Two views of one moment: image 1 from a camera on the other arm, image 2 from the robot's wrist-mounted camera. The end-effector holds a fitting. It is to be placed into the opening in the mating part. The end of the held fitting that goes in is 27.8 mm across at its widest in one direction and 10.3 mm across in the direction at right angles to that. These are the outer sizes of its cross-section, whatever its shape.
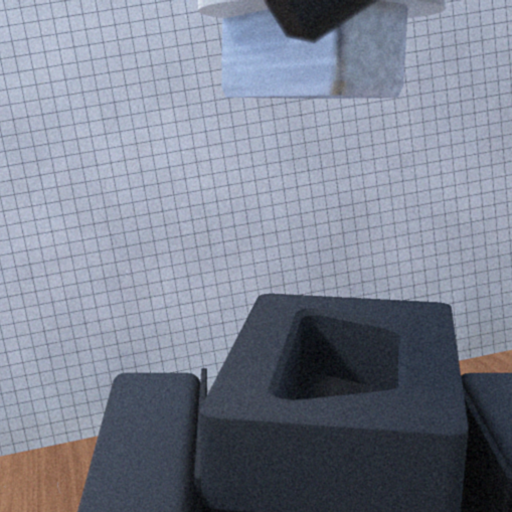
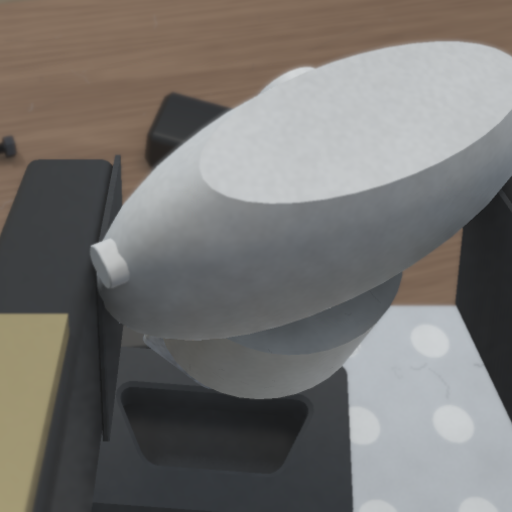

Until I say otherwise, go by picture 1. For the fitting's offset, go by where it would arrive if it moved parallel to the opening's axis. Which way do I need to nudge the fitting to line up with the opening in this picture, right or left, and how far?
Right, 4 mm

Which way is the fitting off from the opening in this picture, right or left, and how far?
Left, 4 mm

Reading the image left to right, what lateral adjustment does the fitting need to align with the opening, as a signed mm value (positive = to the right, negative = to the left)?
+4 mm

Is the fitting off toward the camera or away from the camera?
away from the camera

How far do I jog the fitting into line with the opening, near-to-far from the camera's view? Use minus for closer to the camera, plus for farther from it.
-2 mm

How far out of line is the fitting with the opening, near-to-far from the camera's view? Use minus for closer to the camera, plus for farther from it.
+2 mm

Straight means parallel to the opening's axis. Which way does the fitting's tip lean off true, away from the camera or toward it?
Toward
